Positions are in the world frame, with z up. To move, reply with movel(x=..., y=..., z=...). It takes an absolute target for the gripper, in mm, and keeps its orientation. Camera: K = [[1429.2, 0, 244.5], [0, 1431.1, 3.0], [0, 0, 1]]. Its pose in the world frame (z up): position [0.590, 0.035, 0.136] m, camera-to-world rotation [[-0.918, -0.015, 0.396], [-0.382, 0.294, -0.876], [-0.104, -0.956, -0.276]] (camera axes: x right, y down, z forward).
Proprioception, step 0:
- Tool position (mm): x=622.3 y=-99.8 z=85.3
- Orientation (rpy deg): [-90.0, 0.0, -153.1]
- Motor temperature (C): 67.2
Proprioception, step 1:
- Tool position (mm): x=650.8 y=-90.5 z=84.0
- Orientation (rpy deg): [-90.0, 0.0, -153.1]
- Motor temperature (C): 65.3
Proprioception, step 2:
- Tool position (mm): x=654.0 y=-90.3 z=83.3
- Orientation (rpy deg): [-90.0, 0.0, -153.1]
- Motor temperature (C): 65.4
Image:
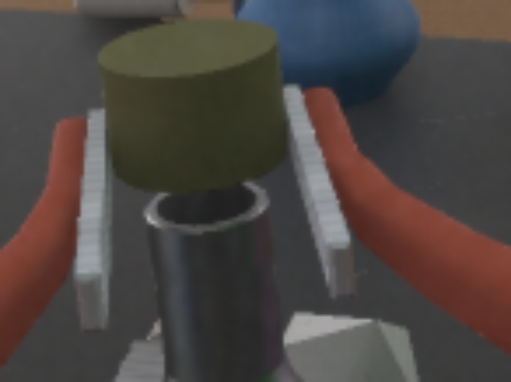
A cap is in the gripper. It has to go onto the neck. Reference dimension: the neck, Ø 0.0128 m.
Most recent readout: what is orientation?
[-90.0, 0.0, -153.1]

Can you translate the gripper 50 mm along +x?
movel(x=704.0, y=-90.3, z=83.3)

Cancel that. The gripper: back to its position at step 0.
movel(x=622.3, y=-99.8, z=85.3)
